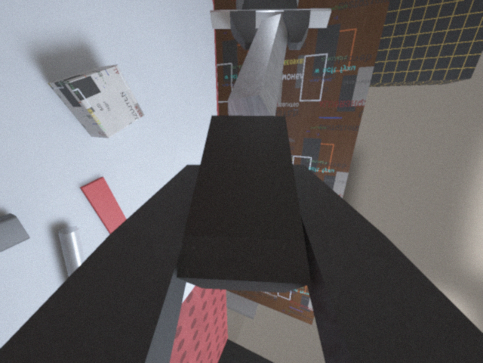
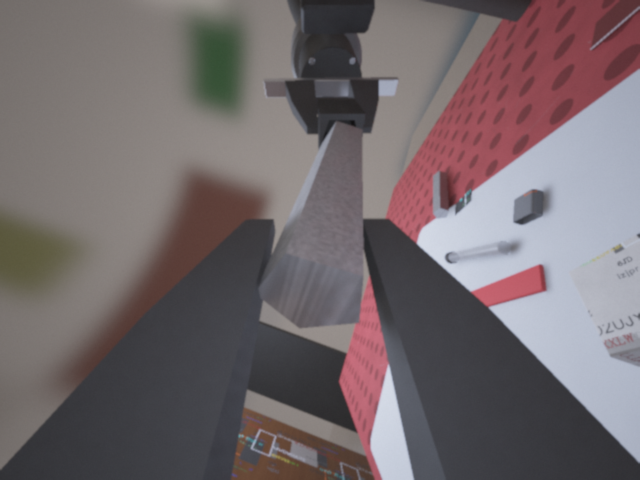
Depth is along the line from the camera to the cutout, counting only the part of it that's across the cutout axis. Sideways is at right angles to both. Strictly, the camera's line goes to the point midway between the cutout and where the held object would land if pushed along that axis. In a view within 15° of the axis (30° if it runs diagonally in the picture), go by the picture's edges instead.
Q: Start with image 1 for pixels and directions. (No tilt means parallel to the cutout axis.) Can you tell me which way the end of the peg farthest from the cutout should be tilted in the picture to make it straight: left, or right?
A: Left
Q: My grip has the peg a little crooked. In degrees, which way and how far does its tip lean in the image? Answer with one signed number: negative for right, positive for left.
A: 9°
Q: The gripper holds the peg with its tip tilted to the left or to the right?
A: The tip is tilted to the left.
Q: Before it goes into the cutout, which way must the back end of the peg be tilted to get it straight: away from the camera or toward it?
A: The back end must be tilted 2° away from the camera.
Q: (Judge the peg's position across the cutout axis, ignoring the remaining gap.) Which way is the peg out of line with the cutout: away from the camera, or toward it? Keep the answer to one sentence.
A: It is out of line toward the camera.
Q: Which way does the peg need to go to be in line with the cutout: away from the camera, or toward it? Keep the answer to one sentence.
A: It needs to go away from the camera.
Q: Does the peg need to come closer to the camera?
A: No.
